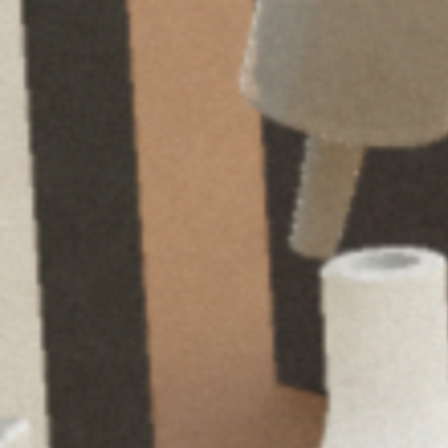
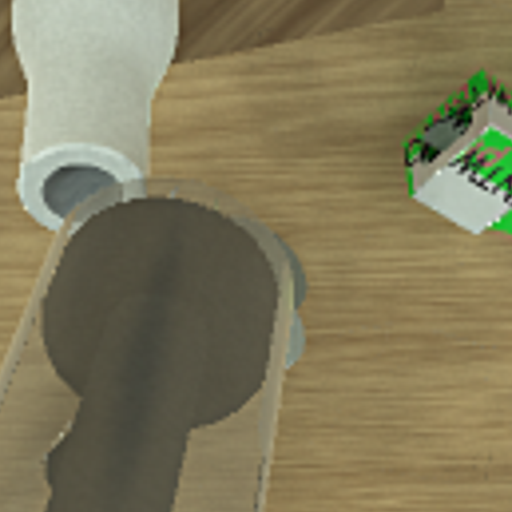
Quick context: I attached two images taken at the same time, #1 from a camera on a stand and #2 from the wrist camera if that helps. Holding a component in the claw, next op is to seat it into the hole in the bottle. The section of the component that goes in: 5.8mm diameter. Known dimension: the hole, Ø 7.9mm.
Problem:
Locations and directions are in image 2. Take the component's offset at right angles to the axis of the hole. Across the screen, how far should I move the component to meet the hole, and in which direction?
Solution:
11 mm to the left
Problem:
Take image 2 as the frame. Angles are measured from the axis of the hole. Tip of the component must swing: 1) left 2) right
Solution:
1
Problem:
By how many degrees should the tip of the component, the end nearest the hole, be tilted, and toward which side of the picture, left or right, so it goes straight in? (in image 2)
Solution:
8° to the left
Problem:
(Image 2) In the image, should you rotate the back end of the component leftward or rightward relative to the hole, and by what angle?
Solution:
Rightward, 8°
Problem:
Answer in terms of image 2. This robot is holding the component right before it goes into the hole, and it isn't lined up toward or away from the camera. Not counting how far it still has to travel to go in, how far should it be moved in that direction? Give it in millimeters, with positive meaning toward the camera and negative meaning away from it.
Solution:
-4 mm
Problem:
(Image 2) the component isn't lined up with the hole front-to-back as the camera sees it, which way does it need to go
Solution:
back, away from the camera
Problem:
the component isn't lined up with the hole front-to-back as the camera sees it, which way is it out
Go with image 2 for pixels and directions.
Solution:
forward, toward the camera
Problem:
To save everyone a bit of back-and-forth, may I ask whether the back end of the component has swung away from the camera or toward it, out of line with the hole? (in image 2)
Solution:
Toward
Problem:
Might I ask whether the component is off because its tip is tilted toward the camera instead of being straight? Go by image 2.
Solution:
No
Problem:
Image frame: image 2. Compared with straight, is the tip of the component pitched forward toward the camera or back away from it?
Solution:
The tip is pitched back away from the camera.
